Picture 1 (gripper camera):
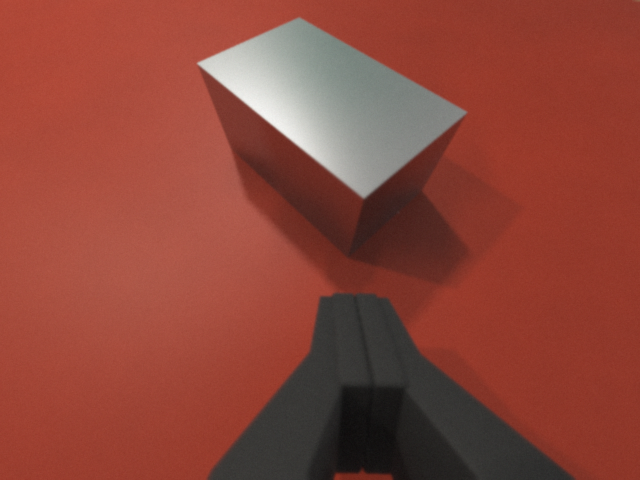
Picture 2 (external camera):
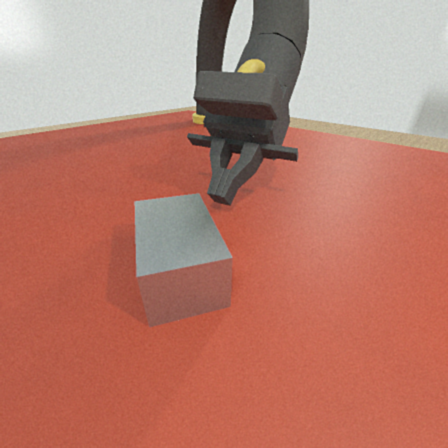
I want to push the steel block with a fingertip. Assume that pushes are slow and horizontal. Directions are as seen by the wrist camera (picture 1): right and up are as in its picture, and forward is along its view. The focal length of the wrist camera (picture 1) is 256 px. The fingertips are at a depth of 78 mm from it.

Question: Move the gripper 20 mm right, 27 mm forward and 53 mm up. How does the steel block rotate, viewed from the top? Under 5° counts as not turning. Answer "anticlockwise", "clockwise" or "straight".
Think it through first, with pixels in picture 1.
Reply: The push goes from (351, 329) to (392, 176).
In picture 1, it goes mostly up.
The center of mass is at (322, 134).
The push's line passes right of the center of mass.
Pushing up, right of the center of mass, turns it counterclockwise.
Answer: anticlockwise

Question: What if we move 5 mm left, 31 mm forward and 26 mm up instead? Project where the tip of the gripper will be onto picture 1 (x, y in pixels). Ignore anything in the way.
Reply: (329, 242)

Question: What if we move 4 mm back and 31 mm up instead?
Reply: (353, 228)
